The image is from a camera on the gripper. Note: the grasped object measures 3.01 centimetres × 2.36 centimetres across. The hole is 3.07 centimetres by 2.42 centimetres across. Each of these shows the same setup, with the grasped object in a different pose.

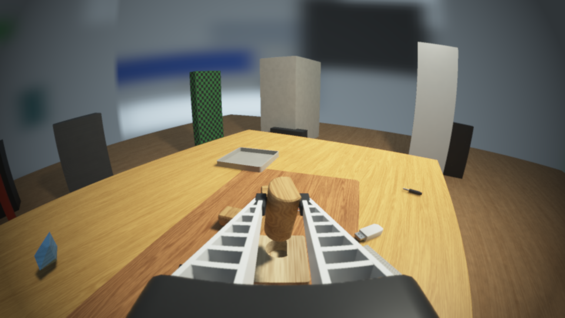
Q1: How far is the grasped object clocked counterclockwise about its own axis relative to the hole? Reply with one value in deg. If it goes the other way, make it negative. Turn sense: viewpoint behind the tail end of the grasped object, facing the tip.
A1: 20.1

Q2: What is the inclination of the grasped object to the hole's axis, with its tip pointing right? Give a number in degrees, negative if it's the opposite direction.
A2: -6.2

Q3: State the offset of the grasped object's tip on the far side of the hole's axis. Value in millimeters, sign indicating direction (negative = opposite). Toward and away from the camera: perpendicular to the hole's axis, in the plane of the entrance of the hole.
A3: -4

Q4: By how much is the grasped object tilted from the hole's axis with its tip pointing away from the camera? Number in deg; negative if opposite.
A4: 16.8

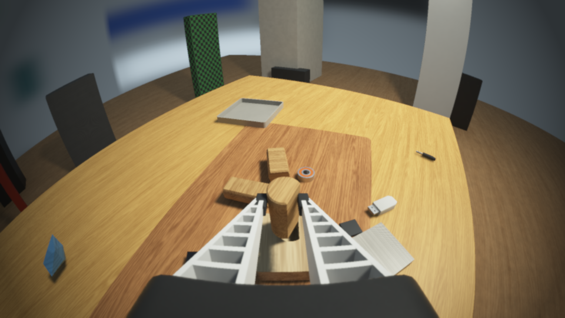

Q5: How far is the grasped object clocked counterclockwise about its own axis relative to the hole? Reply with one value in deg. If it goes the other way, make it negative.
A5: -28.3

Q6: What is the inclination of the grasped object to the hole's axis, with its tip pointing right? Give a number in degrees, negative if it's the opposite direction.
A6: 0.6

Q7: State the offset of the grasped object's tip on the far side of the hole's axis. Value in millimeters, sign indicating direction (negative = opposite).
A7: 0

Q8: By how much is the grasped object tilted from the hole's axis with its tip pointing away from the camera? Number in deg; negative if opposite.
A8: 5.9

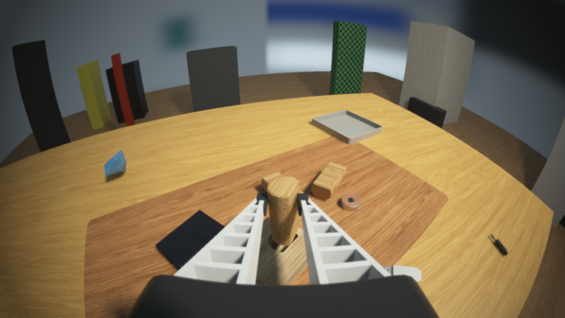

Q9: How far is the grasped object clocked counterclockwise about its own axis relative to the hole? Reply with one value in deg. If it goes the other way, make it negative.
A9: 17.0

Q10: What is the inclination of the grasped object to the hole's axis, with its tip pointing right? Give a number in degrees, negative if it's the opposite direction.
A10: 2.3

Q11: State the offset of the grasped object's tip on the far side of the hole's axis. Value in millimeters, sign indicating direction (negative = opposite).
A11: 4

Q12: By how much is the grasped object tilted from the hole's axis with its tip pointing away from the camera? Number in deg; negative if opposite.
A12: -4.9

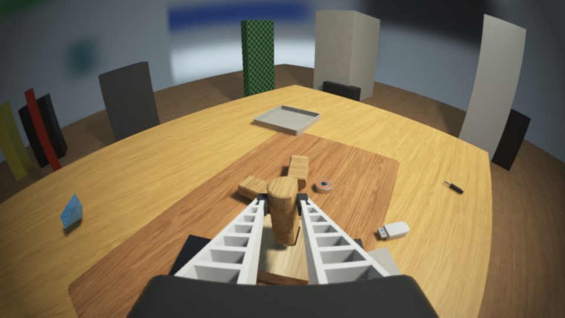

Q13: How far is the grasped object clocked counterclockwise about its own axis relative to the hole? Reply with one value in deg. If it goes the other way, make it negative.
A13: 0.7

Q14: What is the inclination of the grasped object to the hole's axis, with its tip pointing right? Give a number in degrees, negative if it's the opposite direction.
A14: 4.0

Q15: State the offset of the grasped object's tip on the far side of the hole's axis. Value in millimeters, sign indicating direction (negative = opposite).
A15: -6

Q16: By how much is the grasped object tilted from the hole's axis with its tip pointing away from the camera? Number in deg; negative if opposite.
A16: -3.9

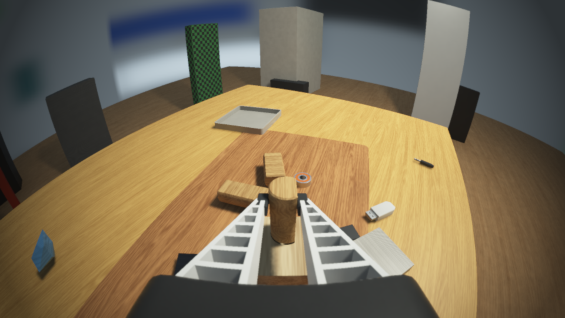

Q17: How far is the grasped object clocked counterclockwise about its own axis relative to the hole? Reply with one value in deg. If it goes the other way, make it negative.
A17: 0.0

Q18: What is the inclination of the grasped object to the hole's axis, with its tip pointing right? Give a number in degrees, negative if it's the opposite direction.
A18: 0.0

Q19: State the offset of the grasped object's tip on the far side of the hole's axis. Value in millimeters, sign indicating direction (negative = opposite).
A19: 0

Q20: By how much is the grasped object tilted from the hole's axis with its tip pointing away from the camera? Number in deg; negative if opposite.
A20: 0.0

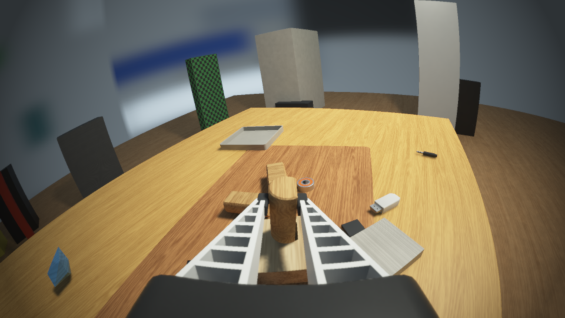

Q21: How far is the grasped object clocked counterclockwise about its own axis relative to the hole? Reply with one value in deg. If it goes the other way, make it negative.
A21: -0.5

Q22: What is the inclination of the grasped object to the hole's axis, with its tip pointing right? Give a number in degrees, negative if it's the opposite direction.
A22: -7.0

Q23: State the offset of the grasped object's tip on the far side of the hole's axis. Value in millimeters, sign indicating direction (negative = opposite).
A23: -3

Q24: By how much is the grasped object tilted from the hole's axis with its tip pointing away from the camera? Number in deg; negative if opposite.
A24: 7.0

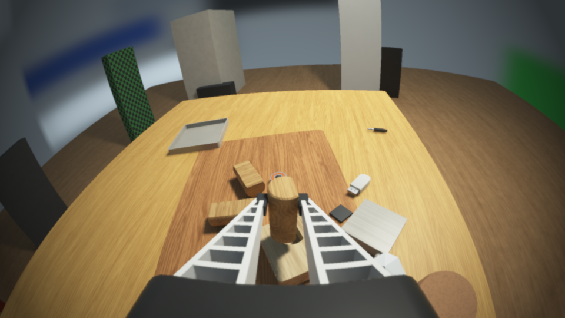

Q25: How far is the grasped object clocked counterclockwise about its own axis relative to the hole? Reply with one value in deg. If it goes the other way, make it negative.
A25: -11.4

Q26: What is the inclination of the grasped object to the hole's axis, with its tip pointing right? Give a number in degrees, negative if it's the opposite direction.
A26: -6.2

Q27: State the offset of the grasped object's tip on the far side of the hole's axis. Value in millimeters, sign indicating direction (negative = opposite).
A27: -7

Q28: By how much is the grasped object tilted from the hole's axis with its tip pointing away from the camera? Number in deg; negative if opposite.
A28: -1.8

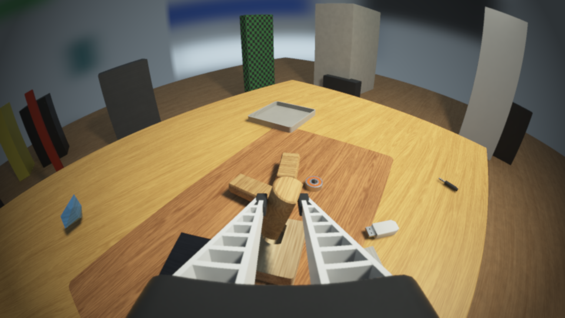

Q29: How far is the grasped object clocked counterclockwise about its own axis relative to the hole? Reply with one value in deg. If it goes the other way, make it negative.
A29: -2.1

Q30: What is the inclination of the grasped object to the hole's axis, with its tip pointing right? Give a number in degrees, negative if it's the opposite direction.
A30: -16.6

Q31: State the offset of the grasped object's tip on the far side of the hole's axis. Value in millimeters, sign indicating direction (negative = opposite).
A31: -3

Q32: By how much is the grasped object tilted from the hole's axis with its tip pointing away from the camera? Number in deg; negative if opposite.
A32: 5.5
